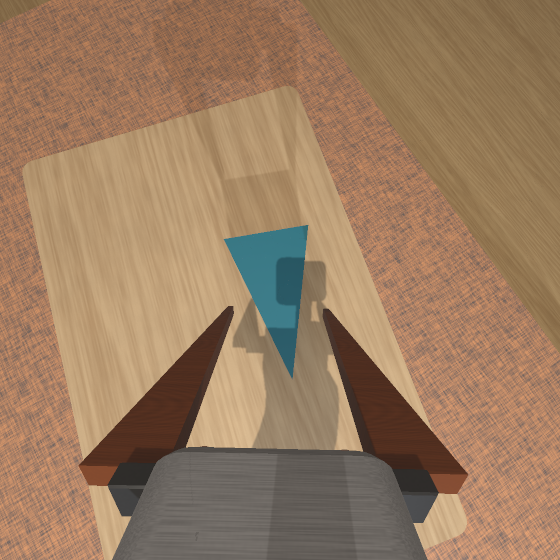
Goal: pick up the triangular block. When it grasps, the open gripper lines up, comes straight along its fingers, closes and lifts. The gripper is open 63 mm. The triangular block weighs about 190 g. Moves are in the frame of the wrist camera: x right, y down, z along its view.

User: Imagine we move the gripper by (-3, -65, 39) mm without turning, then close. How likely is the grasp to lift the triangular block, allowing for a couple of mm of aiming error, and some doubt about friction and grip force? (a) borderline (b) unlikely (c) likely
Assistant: b
